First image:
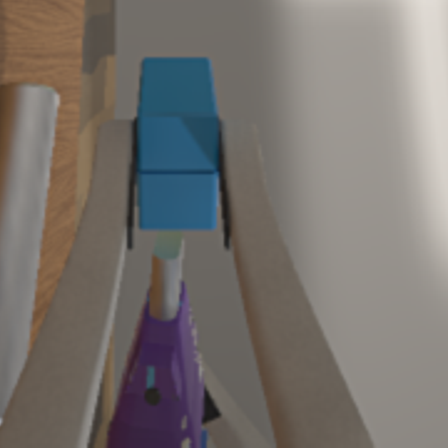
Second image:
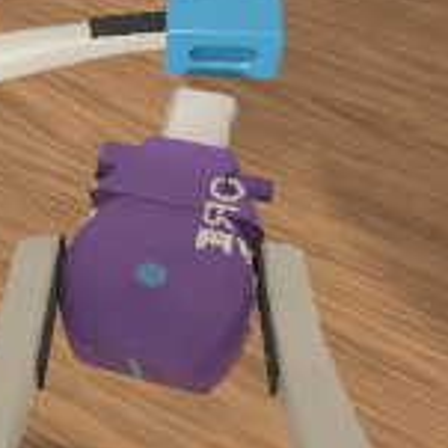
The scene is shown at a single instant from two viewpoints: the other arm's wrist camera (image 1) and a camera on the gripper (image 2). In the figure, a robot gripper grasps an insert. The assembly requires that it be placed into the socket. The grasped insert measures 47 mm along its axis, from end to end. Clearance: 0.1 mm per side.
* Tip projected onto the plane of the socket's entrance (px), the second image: [204, 60]
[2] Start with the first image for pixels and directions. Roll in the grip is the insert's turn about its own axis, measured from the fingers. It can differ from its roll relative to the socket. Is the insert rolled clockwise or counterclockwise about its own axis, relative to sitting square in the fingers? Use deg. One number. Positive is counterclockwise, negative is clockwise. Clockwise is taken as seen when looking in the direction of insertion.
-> +7
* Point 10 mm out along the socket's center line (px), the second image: [225, 100]
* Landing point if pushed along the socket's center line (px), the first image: [168, 203]
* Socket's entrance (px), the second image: [223, 56]
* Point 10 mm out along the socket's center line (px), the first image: [176, 235]
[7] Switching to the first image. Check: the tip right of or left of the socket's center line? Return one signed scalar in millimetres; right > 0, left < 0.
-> -1.6
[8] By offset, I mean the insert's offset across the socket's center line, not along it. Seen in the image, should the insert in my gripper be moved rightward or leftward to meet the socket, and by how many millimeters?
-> Rightward, 1.6 mm
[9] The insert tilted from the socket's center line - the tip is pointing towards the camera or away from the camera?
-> Away
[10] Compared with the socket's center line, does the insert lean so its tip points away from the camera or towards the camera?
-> Away
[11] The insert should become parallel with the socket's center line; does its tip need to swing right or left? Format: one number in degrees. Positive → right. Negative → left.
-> -4
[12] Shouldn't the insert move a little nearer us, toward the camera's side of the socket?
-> No
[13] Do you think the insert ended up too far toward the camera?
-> Yes
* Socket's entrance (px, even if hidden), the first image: [176, 191]
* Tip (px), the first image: [168, 242]
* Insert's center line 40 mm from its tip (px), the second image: [151, 318]
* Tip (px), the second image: [205, 98]
